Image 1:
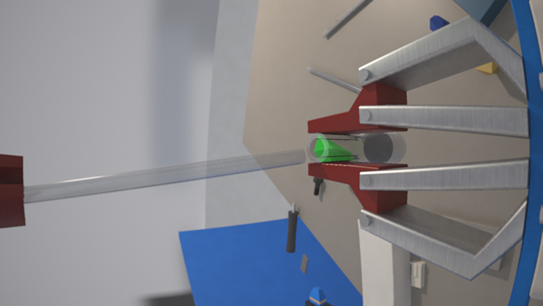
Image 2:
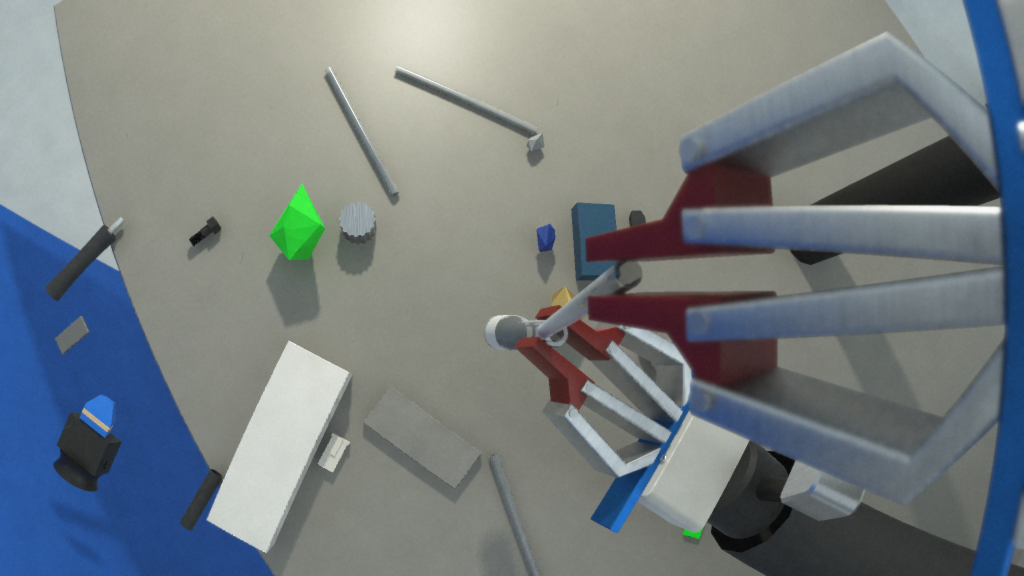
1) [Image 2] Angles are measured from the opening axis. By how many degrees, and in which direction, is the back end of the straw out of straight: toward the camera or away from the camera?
20°, toward the camera
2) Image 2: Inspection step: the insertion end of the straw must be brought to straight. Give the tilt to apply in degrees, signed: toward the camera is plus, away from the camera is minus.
20°
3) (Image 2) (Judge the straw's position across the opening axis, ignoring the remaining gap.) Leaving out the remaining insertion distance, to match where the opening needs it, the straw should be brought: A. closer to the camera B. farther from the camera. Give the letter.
B
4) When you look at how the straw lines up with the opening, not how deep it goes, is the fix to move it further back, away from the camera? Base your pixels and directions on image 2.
Yes
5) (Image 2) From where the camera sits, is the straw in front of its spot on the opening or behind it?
in front
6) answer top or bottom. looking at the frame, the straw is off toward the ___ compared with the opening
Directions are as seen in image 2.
top
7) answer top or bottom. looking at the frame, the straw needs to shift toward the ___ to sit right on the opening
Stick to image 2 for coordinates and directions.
bottom
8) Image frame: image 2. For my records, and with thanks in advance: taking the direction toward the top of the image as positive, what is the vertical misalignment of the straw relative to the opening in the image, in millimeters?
+1 mm
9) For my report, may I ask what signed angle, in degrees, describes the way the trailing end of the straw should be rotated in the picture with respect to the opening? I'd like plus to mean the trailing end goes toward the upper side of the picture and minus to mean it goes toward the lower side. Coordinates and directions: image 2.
-6°
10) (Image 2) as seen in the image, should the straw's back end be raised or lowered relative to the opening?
it should be lowered.
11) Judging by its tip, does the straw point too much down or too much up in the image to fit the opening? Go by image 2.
down
